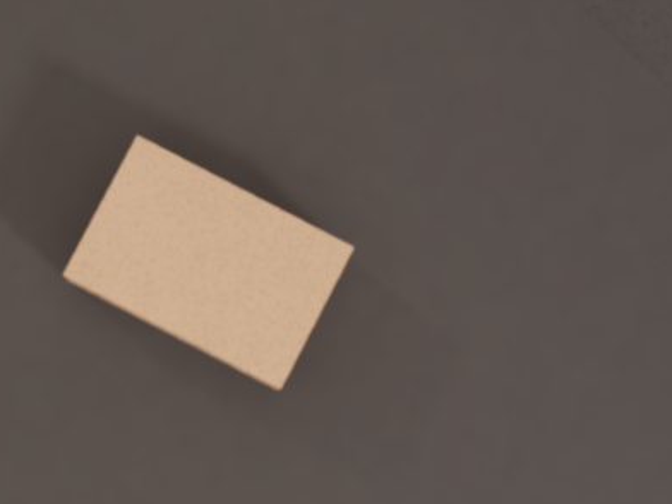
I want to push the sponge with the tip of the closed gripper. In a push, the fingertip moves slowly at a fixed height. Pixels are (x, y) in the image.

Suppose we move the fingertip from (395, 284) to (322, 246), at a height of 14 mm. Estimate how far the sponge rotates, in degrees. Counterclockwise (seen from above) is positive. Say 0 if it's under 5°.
11
